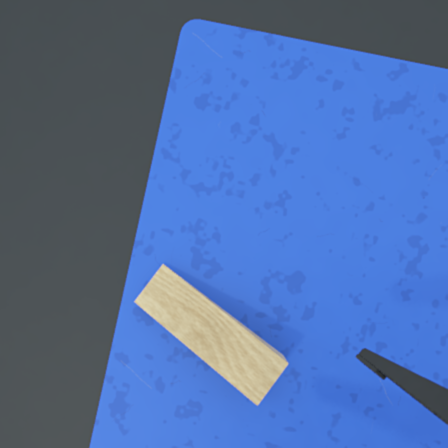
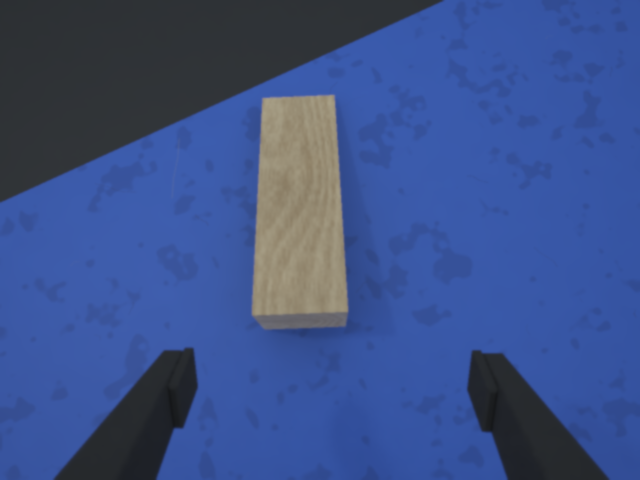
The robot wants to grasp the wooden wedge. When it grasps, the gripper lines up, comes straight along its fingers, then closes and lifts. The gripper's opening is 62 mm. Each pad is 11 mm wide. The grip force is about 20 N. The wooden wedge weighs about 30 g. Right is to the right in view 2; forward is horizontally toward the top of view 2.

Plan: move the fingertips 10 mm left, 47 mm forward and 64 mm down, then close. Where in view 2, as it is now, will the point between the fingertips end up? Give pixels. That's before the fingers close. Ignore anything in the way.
(304, 248)

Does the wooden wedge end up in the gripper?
Yes.

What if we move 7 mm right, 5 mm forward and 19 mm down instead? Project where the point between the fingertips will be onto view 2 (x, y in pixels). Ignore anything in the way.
(357, 351)

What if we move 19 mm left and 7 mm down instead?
(254, 370)

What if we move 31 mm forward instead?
(331, 238)

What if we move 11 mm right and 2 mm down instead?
(381, 368)

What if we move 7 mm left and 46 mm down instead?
(308, 378)

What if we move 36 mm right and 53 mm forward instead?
(473, 156)

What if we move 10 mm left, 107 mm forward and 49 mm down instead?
(303, 82)
